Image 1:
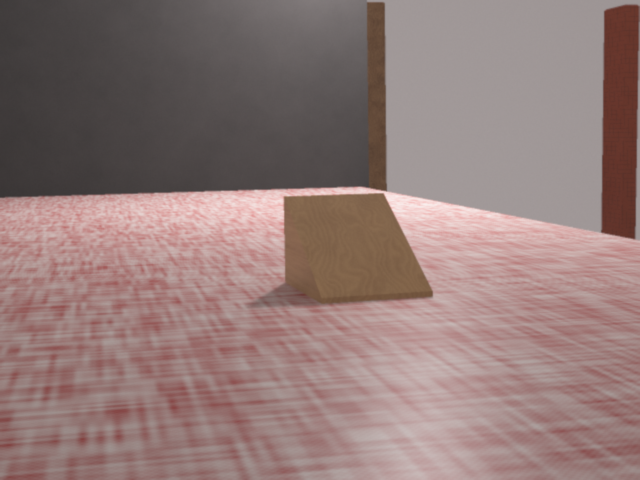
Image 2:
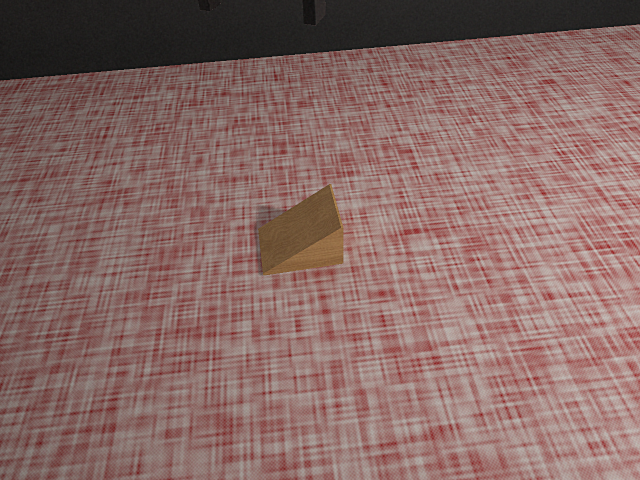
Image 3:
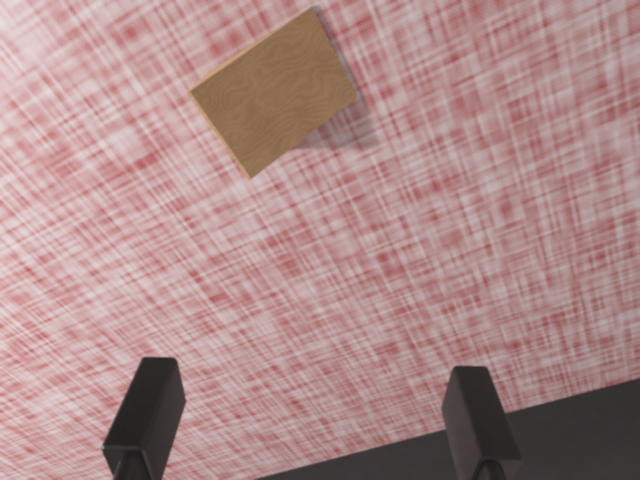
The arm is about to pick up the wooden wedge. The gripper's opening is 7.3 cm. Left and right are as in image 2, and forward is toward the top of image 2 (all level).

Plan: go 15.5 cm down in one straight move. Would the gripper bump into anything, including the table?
No.
